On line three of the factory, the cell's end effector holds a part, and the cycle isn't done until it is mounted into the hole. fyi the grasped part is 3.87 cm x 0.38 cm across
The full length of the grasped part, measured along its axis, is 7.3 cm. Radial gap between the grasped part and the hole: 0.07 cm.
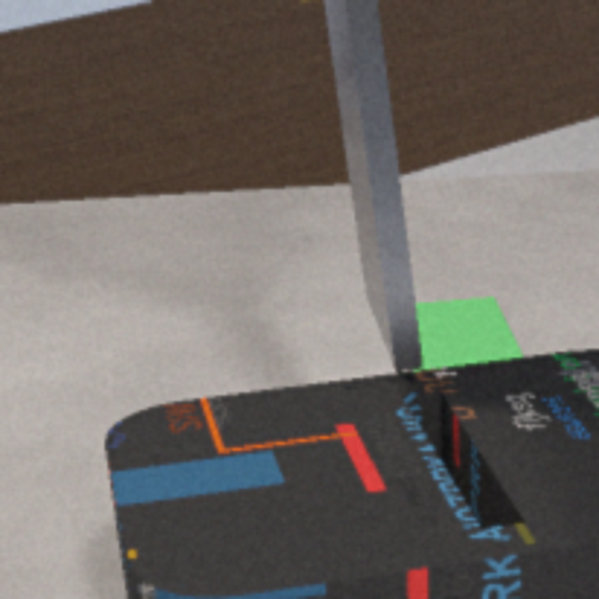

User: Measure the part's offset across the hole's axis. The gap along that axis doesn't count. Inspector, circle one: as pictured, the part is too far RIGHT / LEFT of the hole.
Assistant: Left
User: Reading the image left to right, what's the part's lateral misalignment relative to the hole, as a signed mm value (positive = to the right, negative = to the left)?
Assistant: -8.0 mm
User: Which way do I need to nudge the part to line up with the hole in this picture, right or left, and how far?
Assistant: Right, 8.0 mm
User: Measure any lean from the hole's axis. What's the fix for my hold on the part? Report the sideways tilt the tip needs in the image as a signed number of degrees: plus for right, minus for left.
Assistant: -5°
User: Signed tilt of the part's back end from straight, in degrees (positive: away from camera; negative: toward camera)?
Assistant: +4°
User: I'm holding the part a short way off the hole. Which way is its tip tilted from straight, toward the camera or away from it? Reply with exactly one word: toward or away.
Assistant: toward
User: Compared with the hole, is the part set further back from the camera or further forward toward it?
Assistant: Further back
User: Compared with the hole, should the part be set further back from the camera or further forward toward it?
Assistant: Further forward
